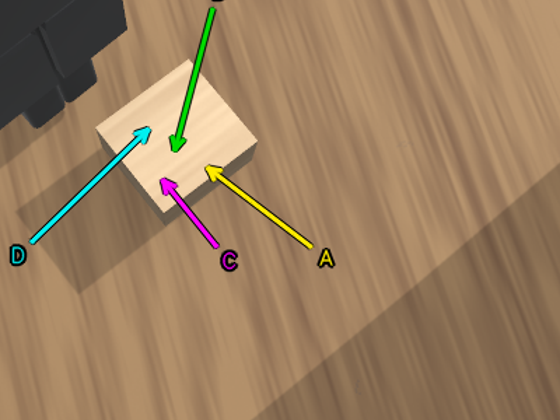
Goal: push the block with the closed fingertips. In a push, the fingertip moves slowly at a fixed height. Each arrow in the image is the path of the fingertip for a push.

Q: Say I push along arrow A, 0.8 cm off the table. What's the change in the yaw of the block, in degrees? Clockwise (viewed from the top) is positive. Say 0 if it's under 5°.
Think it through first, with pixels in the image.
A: The push goes from (310, 246) to (208, 168).
In the image, it goes mostly left.
The center of mass is at (176, 144).
The push's line passes through the center of mass.
Pushing left, through the center of mass, slides it with almost no turn.
Answer: 0
